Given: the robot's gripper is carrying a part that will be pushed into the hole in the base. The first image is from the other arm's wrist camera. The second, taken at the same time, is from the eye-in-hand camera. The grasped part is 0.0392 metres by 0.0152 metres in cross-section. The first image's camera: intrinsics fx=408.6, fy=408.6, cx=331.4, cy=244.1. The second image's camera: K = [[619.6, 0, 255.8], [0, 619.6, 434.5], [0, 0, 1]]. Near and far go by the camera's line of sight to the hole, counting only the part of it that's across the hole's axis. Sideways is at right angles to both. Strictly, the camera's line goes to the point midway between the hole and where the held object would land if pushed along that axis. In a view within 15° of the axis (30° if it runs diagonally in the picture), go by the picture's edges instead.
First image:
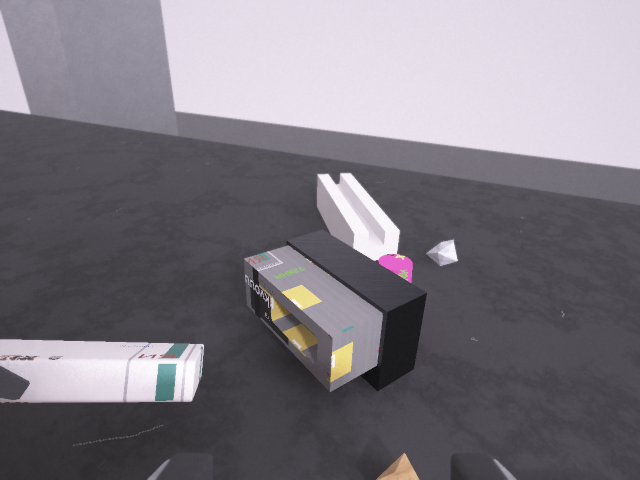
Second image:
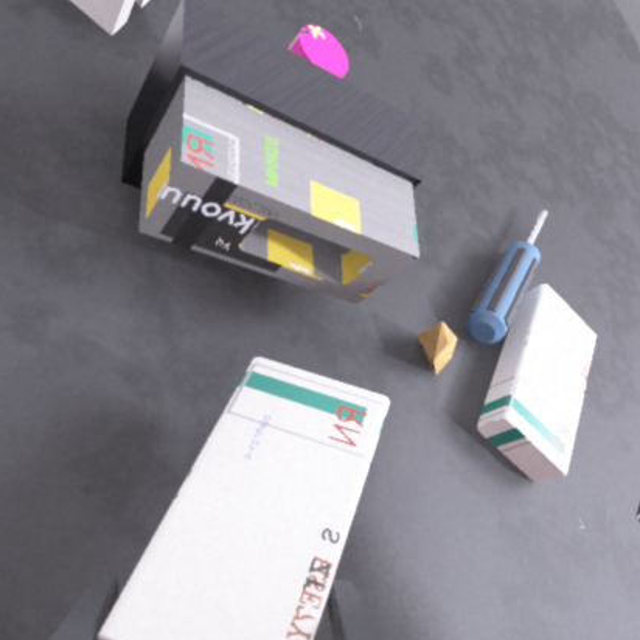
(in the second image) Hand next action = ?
Swing the part's back end 18 degrees right and 24 degrees away from the camera, pivoting on its leading end. Turn it 29 degrees clockwise, as seen from its back end. Move the part 0.0011 m left. Then slide it straight in.
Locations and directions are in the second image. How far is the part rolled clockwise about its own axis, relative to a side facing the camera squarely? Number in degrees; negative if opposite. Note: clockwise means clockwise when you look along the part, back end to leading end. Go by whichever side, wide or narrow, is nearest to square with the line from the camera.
-8
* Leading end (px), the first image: (198, 369)
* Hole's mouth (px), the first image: (292, 328)
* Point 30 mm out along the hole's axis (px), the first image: (234, 353)
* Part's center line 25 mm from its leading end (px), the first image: (133, 369)
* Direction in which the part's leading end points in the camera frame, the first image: [0.97, 0.08, 0.21]
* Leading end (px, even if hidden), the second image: (317, 394)
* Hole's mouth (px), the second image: (308, 254)
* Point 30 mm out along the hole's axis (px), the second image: (311, 341)
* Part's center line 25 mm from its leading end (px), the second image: (288, 458)
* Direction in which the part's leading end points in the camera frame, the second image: [0.35, -0.70, 0.62]
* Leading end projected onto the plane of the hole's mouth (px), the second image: (312, 254)
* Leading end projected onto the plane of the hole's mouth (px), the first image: (293, 328)
